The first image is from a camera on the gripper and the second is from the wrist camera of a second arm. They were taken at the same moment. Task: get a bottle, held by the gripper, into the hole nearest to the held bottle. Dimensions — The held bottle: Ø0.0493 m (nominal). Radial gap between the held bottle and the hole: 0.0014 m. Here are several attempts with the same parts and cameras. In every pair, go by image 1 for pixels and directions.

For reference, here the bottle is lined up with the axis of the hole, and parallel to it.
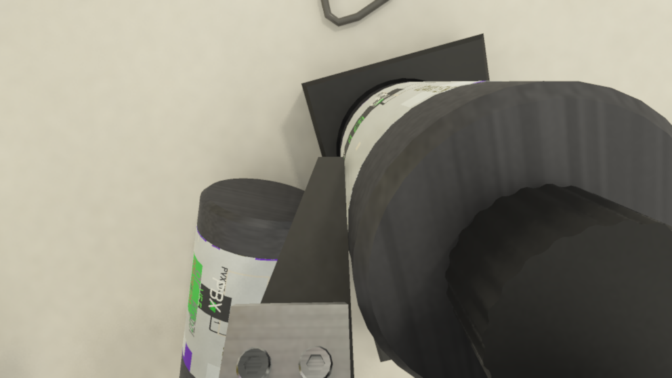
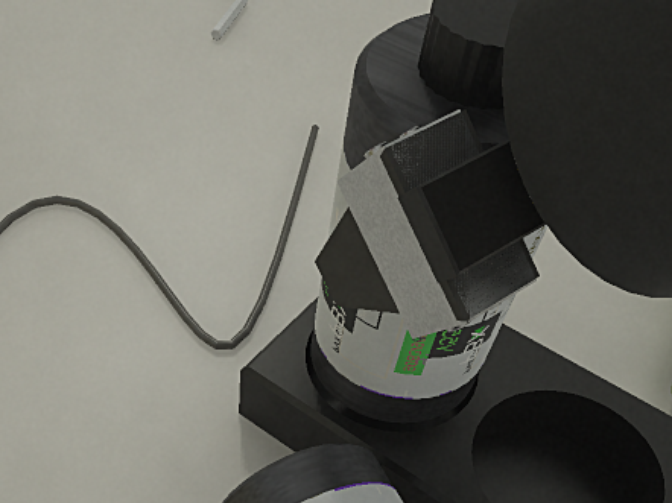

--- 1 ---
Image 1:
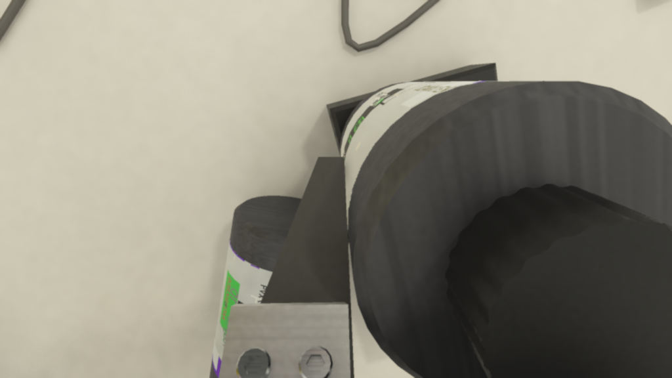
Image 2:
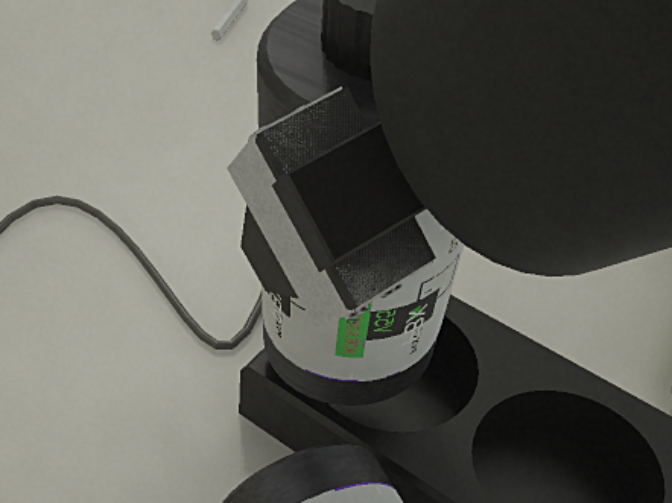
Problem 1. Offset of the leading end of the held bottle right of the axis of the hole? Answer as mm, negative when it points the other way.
-10.9

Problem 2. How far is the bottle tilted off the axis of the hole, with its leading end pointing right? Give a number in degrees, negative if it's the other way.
+4.2

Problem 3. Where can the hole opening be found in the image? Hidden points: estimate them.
(423, 167)

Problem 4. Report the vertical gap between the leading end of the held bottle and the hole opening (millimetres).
7.8

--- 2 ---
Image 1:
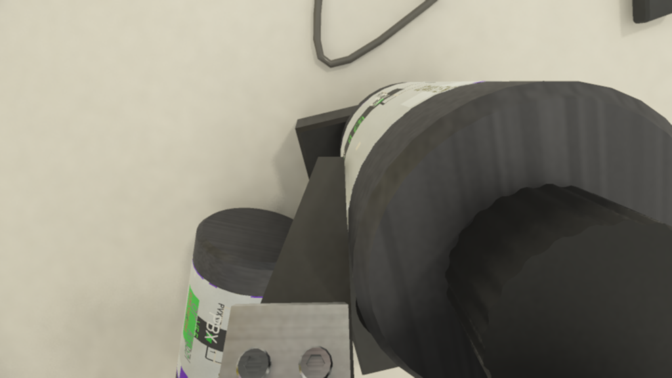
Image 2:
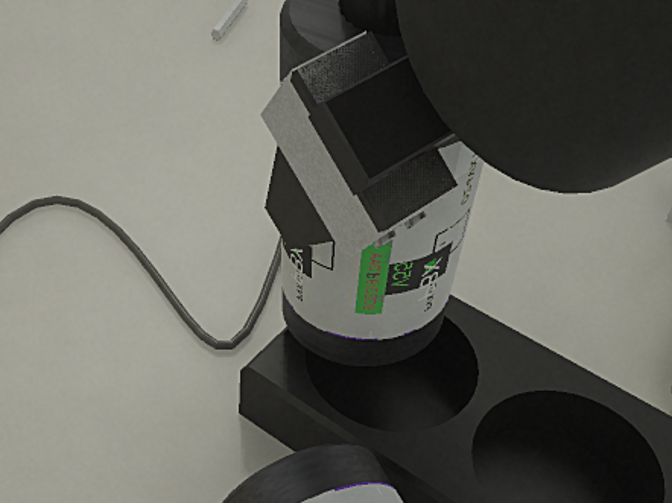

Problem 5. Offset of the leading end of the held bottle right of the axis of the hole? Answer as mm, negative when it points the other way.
+3.7

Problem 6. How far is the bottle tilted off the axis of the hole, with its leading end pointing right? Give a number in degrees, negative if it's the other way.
+3.0

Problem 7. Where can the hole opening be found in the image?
(389, 189)

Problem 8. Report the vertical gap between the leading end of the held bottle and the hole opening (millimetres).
4.6

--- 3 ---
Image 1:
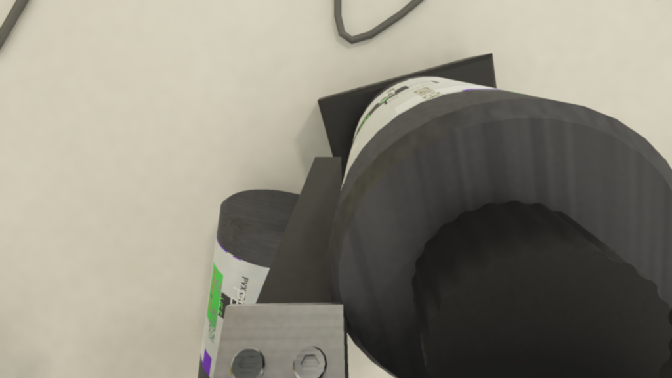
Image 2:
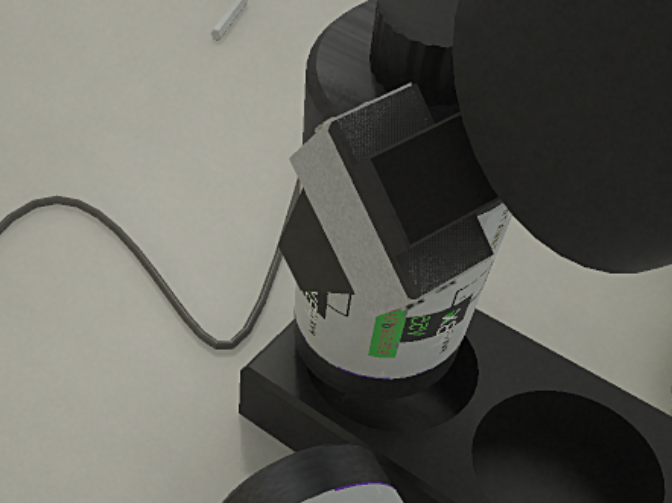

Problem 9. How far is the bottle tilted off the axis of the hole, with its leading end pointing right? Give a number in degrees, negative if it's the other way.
+6.2

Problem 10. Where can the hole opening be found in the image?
(414, 162)

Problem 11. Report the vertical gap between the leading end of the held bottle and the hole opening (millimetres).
4.5

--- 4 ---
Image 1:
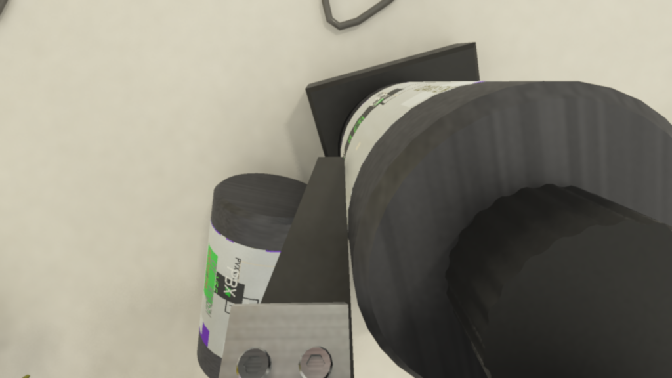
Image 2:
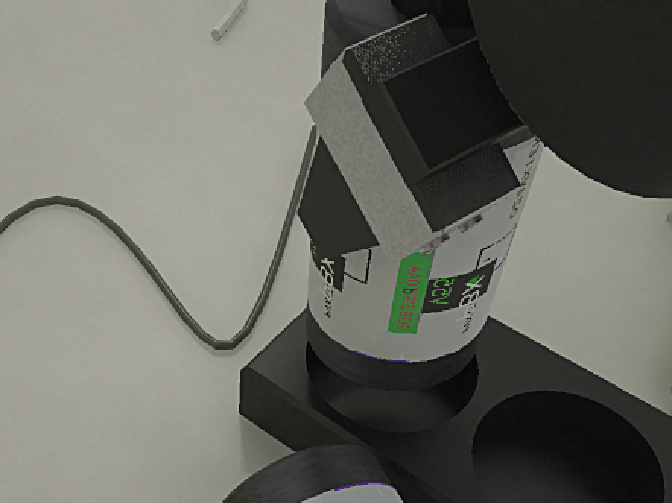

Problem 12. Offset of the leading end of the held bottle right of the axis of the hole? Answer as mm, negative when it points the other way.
-0.8

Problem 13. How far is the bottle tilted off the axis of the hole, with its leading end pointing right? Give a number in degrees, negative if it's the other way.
+0.4

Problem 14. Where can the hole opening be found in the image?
(399, 148)

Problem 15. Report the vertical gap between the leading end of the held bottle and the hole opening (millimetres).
11.5

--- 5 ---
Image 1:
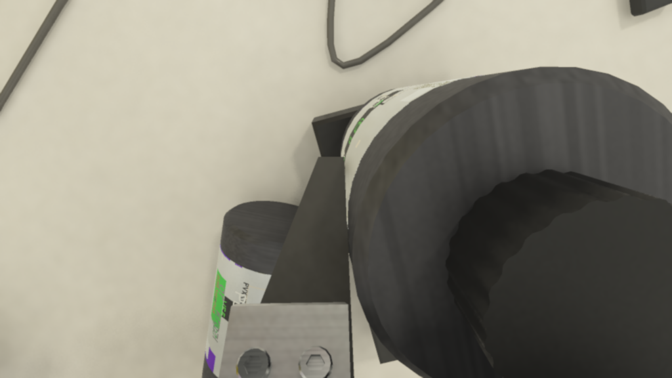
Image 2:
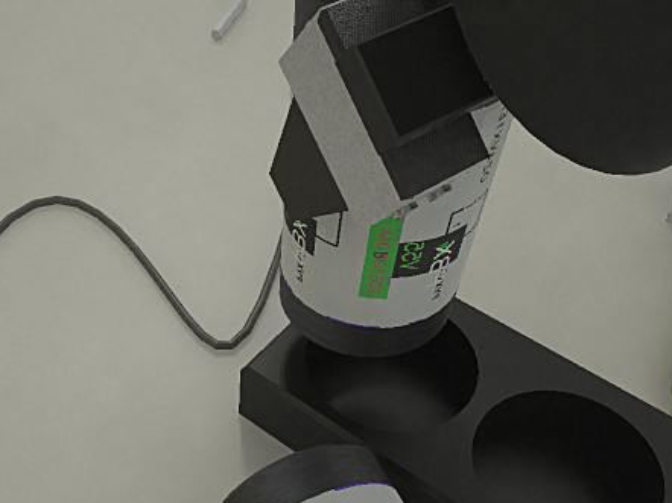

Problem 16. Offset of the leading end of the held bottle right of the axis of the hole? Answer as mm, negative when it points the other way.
-2.3

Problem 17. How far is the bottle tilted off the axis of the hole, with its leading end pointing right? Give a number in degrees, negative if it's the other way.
+0.2

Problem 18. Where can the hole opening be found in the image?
(400, 177)

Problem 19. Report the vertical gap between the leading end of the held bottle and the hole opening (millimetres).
16.2
